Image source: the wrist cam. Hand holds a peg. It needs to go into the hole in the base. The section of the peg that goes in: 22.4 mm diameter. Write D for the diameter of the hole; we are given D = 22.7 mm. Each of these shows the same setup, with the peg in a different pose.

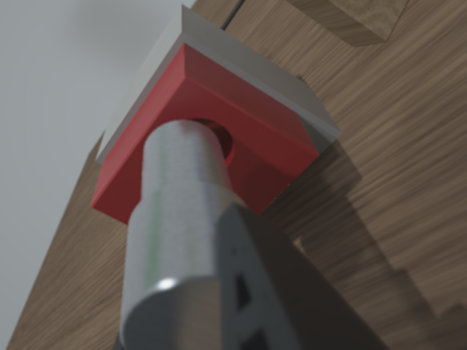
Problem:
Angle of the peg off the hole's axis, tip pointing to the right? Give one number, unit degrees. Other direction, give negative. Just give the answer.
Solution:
-3

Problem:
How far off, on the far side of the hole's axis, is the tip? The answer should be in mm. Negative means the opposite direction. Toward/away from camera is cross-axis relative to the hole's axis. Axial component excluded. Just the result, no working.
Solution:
-4

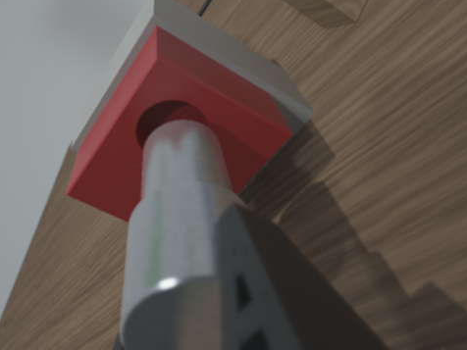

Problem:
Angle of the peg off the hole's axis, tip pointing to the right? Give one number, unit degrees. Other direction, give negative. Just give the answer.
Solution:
0

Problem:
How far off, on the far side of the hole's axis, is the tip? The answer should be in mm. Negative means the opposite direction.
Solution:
2

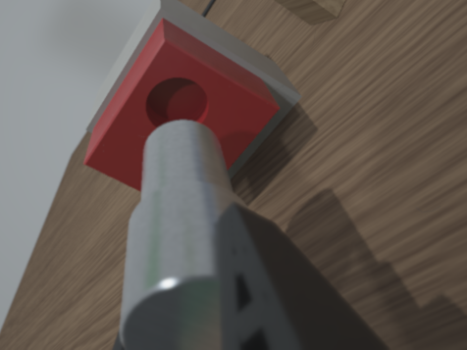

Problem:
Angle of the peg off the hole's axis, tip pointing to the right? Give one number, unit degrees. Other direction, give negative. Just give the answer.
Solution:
0

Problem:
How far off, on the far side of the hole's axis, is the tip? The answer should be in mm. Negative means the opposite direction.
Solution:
0

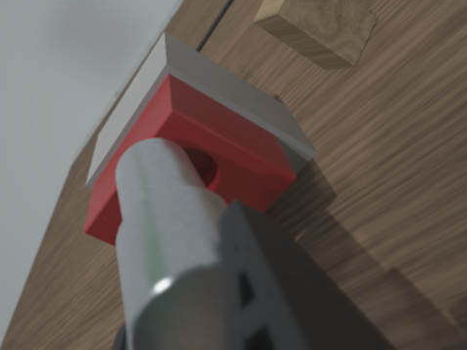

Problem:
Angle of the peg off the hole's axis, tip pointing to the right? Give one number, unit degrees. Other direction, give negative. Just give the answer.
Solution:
-11

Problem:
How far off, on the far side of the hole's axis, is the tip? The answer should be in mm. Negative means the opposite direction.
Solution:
-10

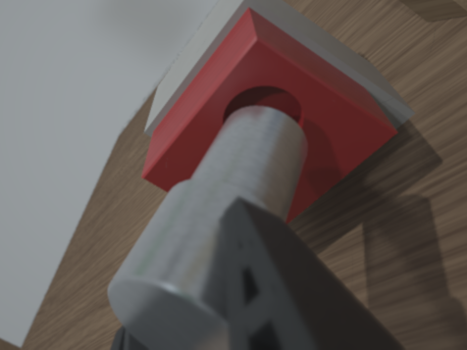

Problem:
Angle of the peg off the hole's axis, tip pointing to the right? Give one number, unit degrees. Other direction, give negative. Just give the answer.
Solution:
21

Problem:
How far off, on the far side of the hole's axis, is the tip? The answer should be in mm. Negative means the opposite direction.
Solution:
0

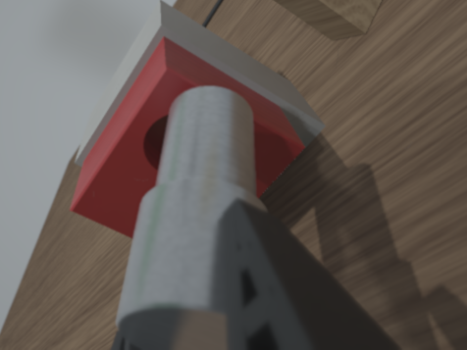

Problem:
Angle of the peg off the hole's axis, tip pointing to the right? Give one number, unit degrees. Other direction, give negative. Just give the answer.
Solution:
12

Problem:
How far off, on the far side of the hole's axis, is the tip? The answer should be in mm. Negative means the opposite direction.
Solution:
-11

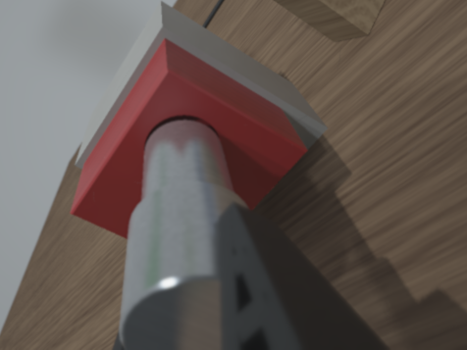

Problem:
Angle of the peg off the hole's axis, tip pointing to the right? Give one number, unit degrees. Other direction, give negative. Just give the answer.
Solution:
0

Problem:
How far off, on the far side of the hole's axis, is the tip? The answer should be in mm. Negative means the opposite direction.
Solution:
0
